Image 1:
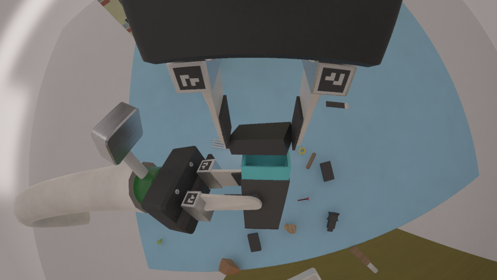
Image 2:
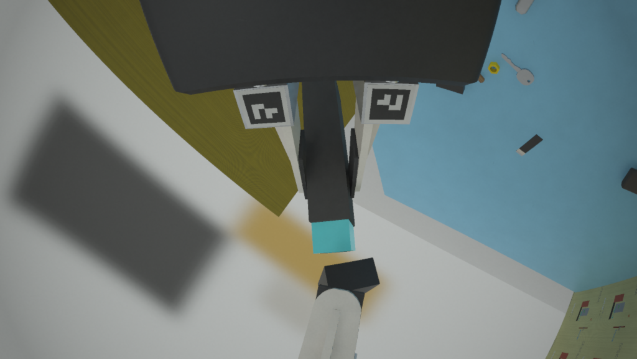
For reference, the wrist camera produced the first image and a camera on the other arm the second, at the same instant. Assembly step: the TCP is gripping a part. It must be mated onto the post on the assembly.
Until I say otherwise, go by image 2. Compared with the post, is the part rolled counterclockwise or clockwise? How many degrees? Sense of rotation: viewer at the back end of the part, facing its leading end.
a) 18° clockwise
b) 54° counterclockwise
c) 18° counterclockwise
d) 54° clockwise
a
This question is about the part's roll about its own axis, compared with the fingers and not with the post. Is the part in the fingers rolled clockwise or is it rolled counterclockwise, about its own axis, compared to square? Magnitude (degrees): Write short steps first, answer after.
Across its leading end, its midline runs from (320, 276) to (362, 268)
Square in the fingers, that would run from (320, 277) to (362, 266)
So it's rolled about 19° clockwise
So: Clockwise, 19°
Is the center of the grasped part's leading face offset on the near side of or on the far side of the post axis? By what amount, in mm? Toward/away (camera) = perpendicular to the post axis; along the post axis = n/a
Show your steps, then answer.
Image 2: leading end at (341, 272), post at (337, 252)
Image 1: leading end at (262, 146), post at (266, 158)
Let g be the gap along the axis, d the offset away from image 2's camera, and s the offset to the right in image 2
s ≈ 1.6 mm
In image 2 it looks 10.2 mm out along the axis: 1.0 g + 0.01 d = 10.2
In image 1 it looks -2.9 mm across the axis (right is positive): 1.0 d + 0.08 s = -2.9
Solving: g = 10.2 mm, d = -3.0 mm
So: Near side, 3.0 mm
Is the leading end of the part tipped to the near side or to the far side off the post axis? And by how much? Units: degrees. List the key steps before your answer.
If it were straight, the part would be seen about 94° from end-on
It's seen about 79° from end-on
Its back end leans 94 - 79 = 15° to the near side, so its leading end points to the far side
So: Far side, 15°
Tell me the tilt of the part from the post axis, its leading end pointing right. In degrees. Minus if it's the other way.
-8
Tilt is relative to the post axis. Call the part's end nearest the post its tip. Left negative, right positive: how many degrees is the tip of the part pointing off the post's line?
-8°
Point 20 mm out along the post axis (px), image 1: (267, 136)
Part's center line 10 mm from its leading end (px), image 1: (259, 133)
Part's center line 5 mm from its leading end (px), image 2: (343, 282)
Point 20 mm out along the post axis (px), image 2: (339, 291)
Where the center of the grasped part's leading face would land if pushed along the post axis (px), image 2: (340, 251)
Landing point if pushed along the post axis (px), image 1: (262, 156)
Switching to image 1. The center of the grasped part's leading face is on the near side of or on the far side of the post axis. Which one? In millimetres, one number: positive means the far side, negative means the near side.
+1.8
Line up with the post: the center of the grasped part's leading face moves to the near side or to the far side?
Near side
